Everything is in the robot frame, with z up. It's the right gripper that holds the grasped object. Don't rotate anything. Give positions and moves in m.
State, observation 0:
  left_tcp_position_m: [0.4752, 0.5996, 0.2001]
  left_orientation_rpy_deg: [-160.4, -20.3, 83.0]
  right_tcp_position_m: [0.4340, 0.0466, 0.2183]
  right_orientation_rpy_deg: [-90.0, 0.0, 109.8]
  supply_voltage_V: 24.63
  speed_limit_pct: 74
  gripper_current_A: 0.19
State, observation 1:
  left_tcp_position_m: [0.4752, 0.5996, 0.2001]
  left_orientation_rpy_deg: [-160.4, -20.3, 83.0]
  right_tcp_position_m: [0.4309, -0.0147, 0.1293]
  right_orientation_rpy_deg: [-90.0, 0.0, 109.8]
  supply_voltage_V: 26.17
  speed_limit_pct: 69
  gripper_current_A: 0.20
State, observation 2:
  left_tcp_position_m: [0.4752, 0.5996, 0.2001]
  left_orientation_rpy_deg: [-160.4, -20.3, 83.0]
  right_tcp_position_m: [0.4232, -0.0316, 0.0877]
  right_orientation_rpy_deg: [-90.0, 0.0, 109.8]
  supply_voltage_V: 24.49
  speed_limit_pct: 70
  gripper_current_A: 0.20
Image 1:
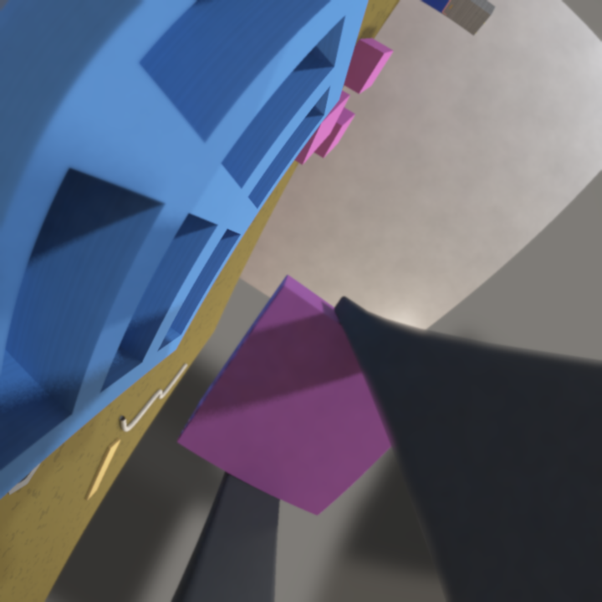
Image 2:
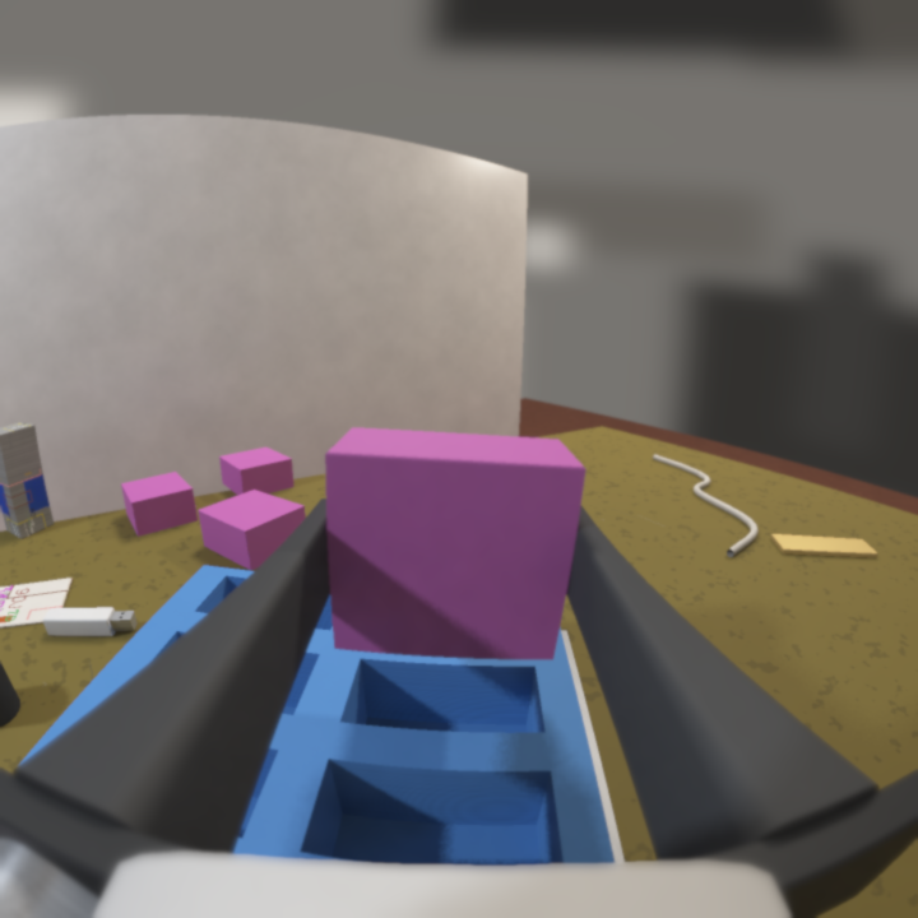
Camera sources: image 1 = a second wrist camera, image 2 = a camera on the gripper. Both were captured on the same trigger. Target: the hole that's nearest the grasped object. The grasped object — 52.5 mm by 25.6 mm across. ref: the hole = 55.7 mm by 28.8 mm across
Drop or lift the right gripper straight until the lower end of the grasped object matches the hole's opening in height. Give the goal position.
[0.4232, -0.0316, 0.0614]
